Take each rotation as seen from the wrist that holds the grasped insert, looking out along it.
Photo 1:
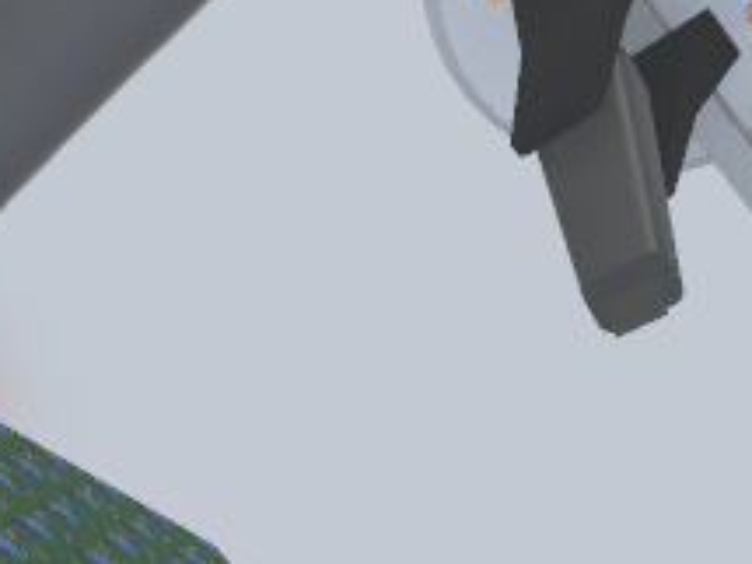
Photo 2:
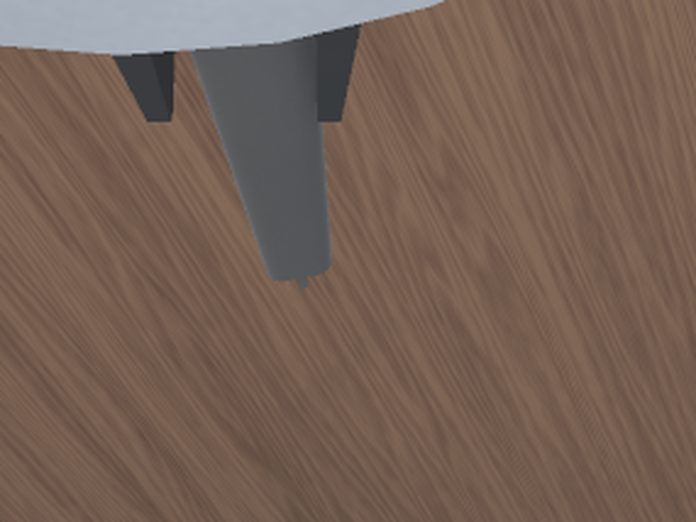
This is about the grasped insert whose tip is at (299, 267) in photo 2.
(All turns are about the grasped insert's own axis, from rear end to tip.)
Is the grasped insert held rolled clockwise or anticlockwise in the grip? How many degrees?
anticlockwise, 10°

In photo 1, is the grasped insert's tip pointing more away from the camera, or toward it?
toward

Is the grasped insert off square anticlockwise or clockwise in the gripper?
anticlockwise
